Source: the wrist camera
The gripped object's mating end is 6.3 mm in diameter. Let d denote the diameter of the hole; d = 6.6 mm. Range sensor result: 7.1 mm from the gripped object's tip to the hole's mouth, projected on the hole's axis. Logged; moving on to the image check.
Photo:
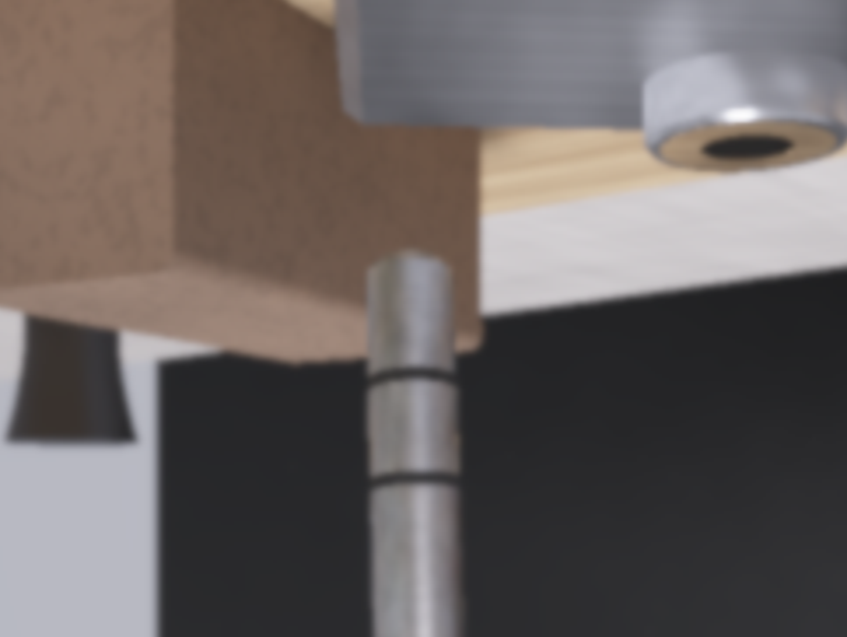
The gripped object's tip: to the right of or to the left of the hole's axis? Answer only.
Left
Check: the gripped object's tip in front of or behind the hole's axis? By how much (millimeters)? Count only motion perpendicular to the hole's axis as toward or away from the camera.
Behind, 4 mm
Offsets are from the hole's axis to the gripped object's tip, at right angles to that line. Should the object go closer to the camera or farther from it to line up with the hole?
Closer
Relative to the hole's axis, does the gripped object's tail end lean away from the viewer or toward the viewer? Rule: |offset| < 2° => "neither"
Toward
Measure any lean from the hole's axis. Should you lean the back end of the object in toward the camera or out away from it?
away
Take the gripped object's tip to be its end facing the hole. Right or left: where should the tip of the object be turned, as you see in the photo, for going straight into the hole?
right
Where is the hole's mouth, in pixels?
(747, 147)
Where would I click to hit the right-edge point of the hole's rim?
(793, 146)
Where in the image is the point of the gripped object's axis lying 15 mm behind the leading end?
(414, 458)
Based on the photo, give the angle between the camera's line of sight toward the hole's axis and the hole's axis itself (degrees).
74.6°
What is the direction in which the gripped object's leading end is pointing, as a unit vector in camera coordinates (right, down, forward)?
[-0.04, -0.98, 0.18]
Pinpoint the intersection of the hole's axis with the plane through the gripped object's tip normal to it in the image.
(748, 245)
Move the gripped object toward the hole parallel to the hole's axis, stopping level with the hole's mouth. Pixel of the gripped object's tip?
(408, 167)
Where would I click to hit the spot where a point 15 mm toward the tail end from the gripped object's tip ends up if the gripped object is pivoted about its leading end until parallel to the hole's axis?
(410, 461)
